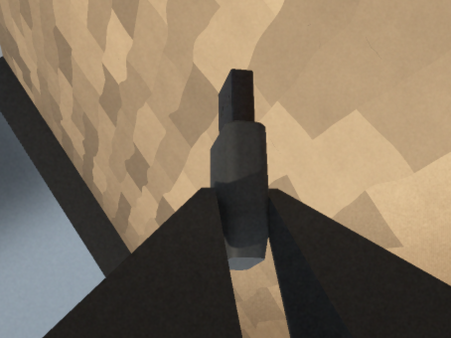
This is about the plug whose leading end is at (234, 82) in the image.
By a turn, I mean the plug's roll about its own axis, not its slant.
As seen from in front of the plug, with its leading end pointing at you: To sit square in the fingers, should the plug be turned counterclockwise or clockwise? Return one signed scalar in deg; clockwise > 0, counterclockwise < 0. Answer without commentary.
10
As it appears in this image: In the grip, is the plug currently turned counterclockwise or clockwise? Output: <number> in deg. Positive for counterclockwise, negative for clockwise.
-10
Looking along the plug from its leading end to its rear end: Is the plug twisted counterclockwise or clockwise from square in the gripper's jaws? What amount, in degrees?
counterclockwise, 10 degrees
